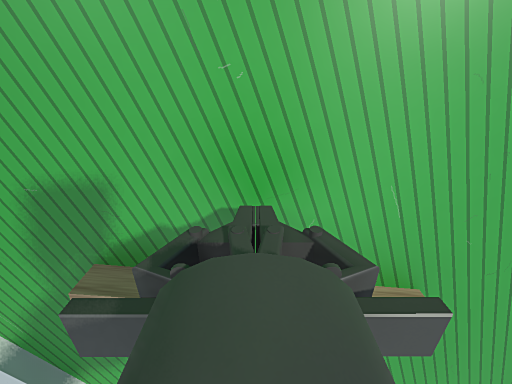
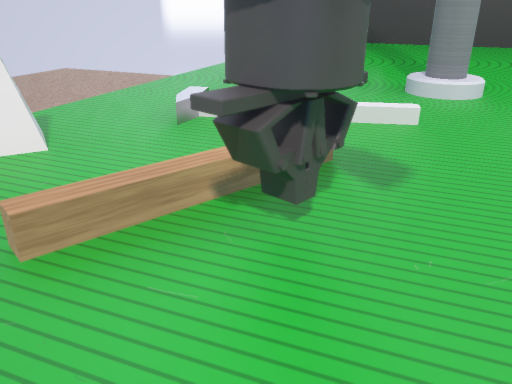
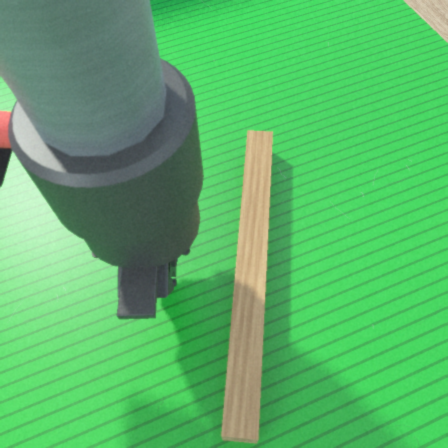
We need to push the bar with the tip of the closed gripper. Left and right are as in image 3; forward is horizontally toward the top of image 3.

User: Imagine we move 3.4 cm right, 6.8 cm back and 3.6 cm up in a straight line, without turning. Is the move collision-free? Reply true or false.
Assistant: true
